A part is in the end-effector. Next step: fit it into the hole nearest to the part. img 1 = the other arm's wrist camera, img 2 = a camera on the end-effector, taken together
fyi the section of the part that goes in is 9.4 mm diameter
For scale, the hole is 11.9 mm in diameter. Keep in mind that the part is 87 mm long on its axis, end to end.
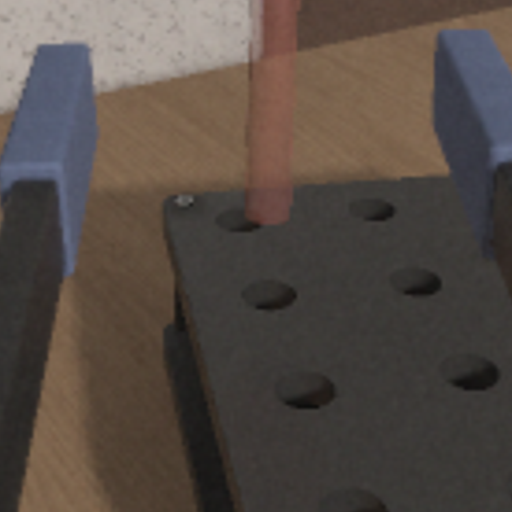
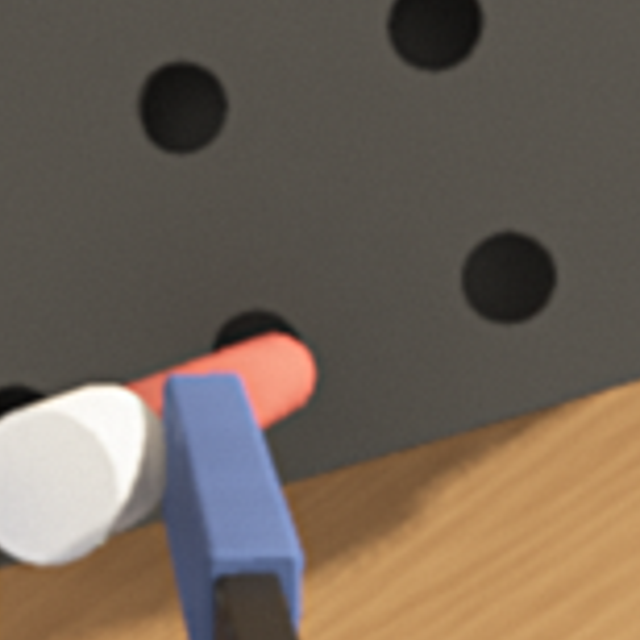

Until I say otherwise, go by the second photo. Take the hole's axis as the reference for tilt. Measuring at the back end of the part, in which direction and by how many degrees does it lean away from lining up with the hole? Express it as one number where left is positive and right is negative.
+10°
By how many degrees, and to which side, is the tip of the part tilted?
10° to the right
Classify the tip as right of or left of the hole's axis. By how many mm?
right, 2.6 mm
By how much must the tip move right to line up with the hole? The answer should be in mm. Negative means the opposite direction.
-2.6
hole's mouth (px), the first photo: [268, 295]
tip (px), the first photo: [267, 217]
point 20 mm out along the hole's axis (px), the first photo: [271, 214]
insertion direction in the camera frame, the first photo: [-0.02, 0.91, 0.41]
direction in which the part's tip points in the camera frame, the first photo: [-0.03, 0.97, 0.23]
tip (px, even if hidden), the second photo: [275, 374]
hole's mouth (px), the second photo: [256, 355]
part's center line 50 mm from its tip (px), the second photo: [170, 424]
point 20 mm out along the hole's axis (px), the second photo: [253, 367]
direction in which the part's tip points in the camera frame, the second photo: [0.31, -0.15, 0.94]
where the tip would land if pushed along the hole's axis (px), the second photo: [276, 361]
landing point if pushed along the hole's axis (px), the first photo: [264, 301]
